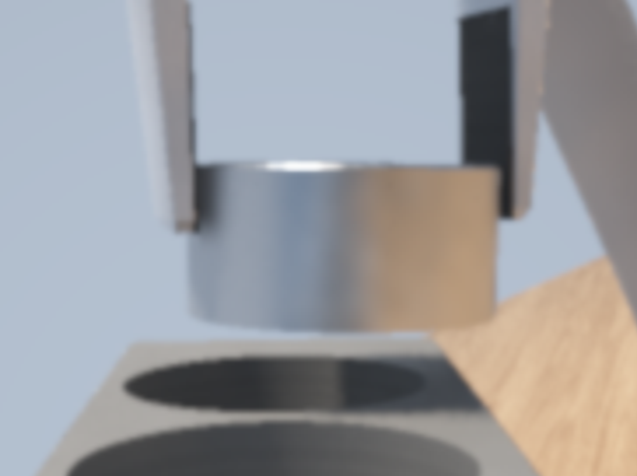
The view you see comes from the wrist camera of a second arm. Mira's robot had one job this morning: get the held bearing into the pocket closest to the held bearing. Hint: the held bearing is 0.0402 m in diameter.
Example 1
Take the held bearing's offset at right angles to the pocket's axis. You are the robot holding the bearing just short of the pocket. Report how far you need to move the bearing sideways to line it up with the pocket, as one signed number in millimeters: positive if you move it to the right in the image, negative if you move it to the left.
-8.9 mm
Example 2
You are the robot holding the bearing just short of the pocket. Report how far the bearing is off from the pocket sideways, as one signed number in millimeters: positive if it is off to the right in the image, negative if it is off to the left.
+8.9 mm
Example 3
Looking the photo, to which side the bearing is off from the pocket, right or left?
Right
